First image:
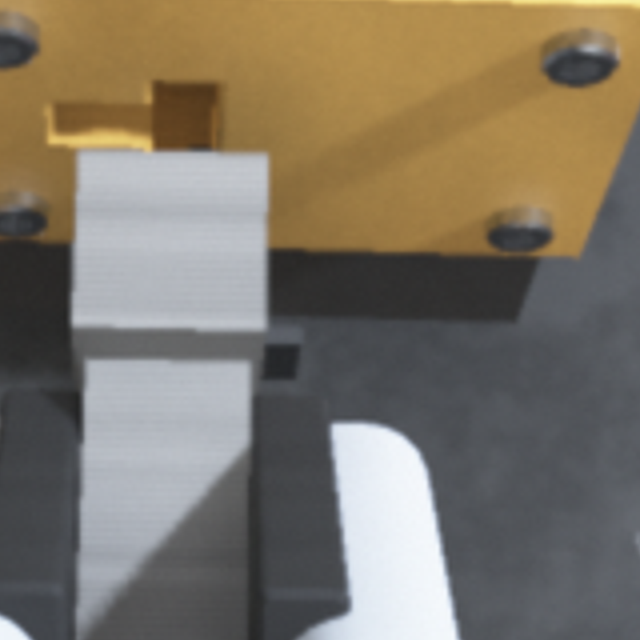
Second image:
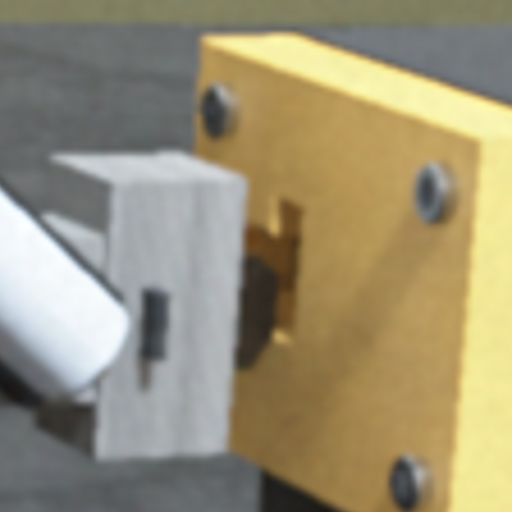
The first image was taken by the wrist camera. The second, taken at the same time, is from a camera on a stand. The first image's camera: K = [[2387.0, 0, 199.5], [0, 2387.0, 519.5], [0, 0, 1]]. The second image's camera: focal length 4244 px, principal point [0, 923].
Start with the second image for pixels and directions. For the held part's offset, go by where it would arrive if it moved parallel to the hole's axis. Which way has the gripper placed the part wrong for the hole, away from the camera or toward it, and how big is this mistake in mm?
Toward the camera, 2.0 mm.
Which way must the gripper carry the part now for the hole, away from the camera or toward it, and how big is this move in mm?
Away from the camera, 2.0 mm.
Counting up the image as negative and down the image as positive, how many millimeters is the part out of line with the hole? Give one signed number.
+3.3 mm
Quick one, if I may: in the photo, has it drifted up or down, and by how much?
Down, 3.3 mm
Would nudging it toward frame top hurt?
No
